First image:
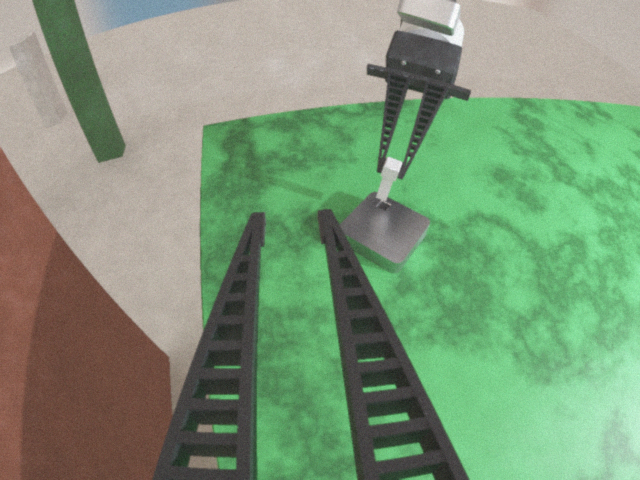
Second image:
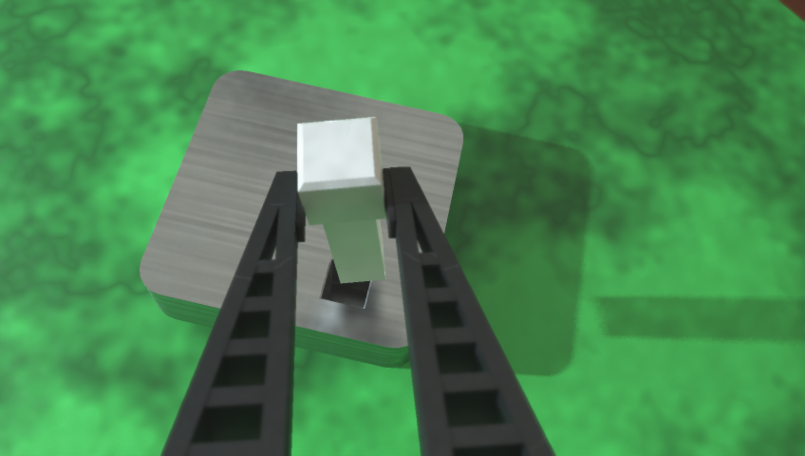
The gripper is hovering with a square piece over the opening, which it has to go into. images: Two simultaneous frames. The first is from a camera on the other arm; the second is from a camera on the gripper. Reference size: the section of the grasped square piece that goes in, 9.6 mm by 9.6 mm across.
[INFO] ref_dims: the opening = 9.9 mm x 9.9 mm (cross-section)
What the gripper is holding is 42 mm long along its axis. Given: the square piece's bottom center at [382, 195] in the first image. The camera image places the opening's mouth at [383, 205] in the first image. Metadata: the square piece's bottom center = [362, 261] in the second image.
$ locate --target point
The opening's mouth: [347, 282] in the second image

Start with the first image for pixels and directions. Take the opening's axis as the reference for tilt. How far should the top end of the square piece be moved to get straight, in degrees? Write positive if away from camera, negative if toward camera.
+3.2°

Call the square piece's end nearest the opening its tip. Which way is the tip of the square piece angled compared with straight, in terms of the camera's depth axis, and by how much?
Away from the camera, 3.2°

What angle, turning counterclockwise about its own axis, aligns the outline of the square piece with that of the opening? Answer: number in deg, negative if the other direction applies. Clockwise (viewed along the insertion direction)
-16.2

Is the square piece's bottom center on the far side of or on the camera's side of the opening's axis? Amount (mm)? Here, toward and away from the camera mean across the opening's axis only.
0 mm

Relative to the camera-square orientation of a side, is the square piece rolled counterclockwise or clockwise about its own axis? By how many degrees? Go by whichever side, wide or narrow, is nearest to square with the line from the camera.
Hard to tell from this view: probably between 25.0° clockwise and 8.0° counterclockwise. A closer look or another angle would help.

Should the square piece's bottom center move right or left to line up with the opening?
right

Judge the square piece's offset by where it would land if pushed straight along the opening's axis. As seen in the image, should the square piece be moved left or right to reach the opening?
Right

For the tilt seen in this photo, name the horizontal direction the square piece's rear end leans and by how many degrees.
Right, 6.6°

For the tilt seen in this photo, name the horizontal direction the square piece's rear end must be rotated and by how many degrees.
Left, 6.6°
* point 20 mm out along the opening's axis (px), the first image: [386, 190]
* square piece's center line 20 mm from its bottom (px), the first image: [387, 181]
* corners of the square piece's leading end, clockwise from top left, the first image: [378, 190], [388, 194], [385, 201], [376, 197]
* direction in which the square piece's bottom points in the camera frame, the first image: [-0.09, 0.55, 0.83]
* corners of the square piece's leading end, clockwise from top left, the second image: [339, 243], [382, 239], [385, 279], [340, 283]
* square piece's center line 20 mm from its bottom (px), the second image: [352, 216]
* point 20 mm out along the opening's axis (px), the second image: [348, 245]
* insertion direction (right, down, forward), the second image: [-0.08, 0.44, 0.90]
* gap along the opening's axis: 12 mm
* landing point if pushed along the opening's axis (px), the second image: [360, 281]
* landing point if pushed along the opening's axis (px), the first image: [380, 204]

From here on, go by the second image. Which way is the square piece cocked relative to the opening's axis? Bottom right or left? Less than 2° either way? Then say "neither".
right
